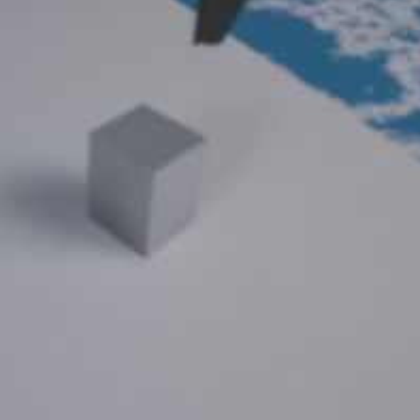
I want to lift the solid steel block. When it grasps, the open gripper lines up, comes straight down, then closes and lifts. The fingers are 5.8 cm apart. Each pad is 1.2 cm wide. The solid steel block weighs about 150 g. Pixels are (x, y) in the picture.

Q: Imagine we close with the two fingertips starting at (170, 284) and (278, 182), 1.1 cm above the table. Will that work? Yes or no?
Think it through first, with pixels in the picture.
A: Way in: clear.
Between the pads: nothing. They close 0.8 cm to the side of it.
Answer: No
